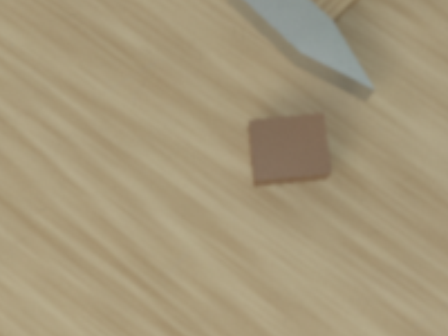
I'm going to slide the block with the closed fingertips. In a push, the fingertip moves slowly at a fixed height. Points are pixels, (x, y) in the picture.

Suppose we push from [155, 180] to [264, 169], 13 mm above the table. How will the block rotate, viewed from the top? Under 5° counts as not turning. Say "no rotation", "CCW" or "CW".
CCW
